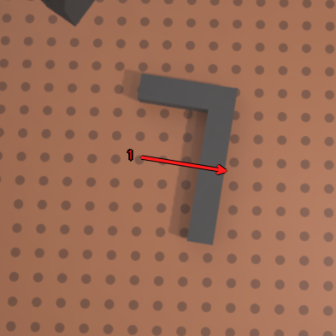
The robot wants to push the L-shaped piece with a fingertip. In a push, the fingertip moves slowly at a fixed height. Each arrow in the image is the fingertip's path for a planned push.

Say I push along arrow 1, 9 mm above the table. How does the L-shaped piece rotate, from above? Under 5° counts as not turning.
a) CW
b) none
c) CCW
c
